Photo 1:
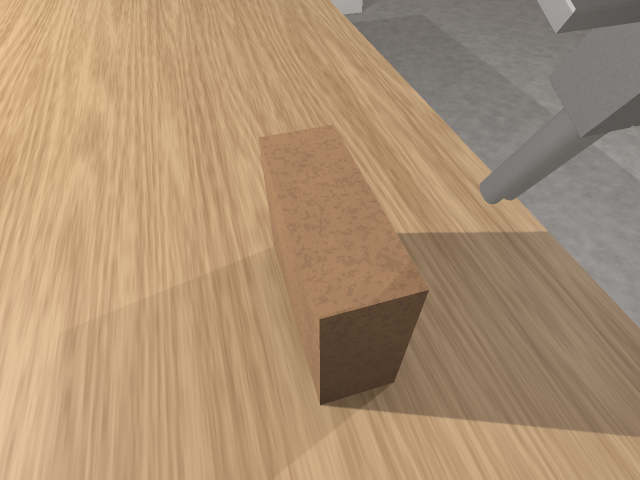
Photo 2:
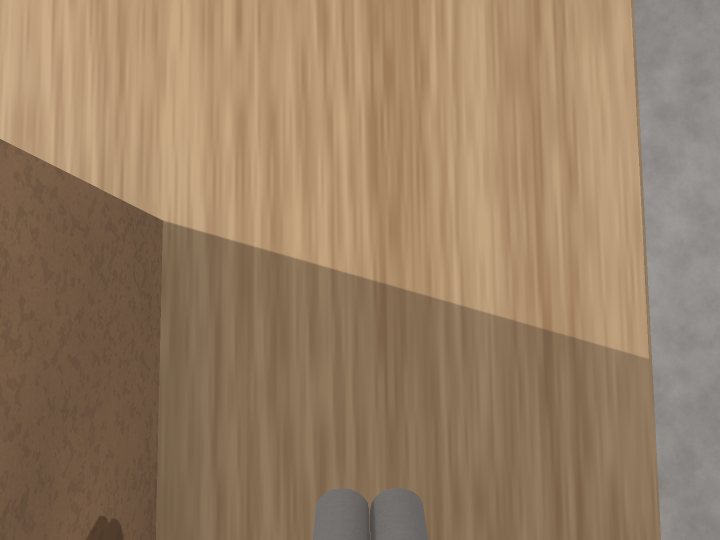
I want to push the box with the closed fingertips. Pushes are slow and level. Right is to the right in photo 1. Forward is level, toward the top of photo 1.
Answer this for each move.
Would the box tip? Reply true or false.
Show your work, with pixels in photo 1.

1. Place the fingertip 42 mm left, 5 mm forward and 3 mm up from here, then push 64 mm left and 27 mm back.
Center of mass: (326, 261)
Path: (418, 181) to (297, 218)
The push is 90 mm up, and the edge of the base is 23 mm past the center of mass.
Tipping takes table friction over about 0.3, and most tables have more.
Answer: true
